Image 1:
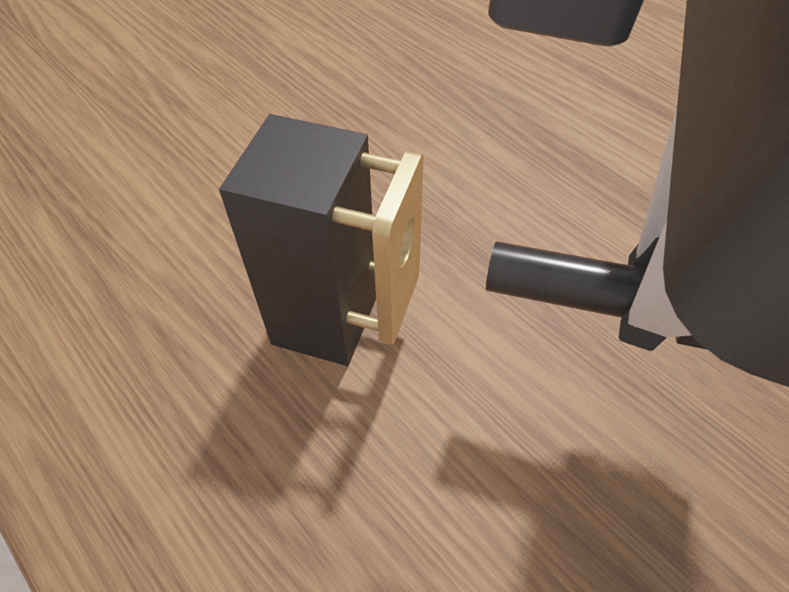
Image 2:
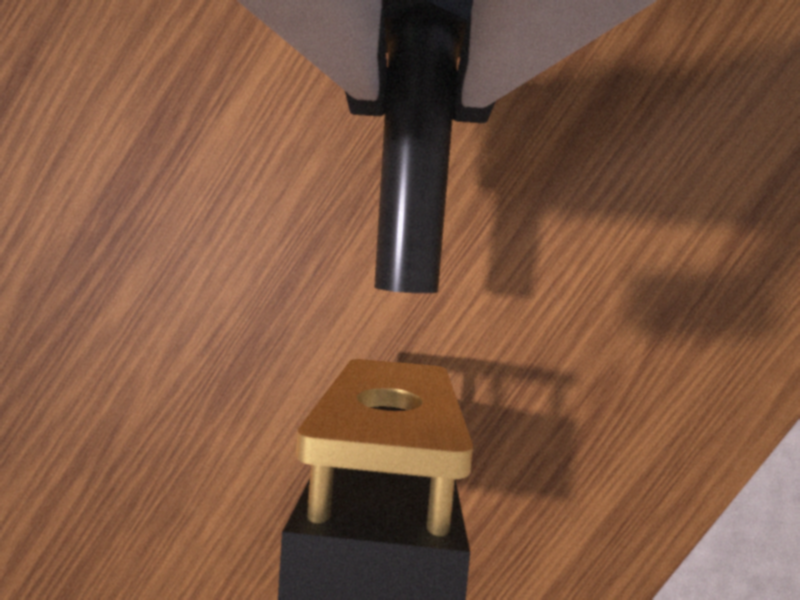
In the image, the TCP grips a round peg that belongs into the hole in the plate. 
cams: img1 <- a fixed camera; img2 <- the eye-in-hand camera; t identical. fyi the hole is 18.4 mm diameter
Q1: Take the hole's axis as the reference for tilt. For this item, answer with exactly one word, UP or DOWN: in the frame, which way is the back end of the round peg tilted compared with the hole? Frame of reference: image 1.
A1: UP
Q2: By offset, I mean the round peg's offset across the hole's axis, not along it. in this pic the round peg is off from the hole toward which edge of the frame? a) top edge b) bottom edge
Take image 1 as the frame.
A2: b
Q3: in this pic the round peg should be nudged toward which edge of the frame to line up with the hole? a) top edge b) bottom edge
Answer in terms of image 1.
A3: a
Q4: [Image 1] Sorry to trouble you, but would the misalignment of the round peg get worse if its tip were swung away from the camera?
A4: Yes
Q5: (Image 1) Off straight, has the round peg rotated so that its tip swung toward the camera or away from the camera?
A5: Away from the camera
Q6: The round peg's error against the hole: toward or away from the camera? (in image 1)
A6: Toward
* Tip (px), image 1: [491, 266]
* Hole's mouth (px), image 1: [407, 242]
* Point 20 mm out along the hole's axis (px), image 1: [461, 255]
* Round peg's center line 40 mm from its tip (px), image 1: [610, 288]
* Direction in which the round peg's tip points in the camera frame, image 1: [-0.95, -0.20, 0.23]
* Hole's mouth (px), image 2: [389, 398]
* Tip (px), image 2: [406, 289]
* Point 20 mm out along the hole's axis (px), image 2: [395, 327]
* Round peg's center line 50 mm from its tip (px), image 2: [420, 93]
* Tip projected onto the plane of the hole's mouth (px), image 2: [397, 399]
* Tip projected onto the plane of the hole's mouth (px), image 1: [405, 245]
